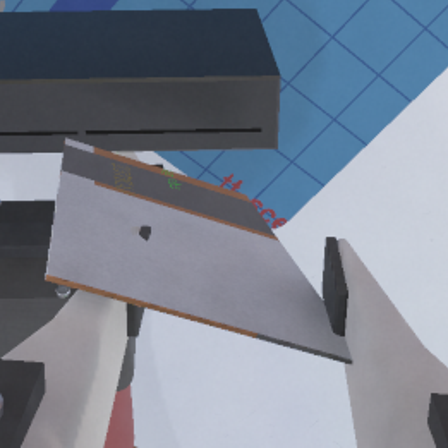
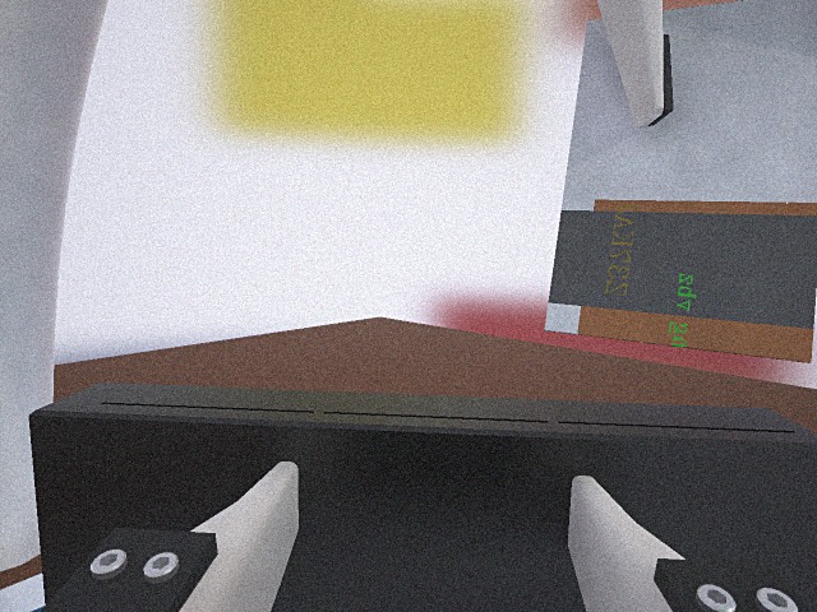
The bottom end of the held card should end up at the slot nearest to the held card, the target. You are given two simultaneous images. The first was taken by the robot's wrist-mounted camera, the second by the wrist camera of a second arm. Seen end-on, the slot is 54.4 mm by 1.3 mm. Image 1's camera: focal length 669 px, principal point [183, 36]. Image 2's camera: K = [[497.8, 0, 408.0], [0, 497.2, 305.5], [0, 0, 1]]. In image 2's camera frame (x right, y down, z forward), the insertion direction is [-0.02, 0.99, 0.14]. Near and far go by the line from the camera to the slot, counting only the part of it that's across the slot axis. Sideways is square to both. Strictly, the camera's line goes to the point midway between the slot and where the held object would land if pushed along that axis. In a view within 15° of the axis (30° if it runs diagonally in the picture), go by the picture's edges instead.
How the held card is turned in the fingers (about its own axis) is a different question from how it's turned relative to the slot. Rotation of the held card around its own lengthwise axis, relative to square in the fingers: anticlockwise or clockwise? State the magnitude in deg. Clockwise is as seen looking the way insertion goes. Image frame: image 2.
clockwise, 18.4 deg
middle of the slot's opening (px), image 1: [173, 131]
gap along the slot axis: 19.7 mm
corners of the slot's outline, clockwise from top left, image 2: [561, 421], [789, 430], [793, 432], [562, 423]

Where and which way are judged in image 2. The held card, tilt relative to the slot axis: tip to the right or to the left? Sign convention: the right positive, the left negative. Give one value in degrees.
-0.5
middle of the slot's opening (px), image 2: [675, 427]

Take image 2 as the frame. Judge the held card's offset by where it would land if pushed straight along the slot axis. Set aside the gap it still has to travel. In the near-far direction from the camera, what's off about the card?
It's too near the camera.

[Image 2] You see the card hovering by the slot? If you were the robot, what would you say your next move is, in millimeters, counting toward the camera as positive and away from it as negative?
-2.7 mm
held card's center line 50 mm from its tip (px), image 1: [182, 236]
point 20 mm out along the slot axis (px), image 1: [173, 165]
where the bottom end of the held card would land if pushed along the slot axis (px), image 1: [158, 134]

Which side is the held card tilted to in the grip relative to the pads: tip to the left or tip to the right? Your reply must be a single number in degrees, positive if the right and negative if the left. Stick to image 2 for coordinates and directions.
-13.4
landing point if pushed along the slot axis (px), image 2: [656, 427]

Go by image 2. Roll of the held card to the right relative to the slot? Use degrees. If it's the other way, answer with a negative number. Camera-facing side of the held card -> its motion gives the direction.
-21.7

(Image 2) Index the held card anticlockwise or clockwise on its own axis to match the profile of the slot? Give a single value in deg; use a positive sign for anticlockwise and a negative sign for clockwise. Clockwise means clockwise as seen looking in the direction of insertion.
+21.7

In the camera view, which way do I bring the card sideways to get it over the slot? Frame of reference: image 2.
To the right

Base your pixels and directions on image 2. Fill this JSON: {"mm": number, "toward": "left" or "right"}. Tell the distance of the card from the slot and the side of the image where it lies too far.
{"mm": 3.8, "toward": "left"}
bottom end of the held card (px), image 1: [157, 168]
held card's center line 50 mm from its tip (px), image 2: [686, 141]

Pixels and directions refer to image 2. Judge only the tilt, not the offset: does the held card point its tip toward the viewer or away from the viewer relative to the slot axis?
toward
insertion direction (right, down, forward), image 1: [-0.01, -0.35, 0.94]
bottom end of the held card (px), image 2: [664, 345]
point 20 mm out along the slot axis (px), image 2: [683, 344]
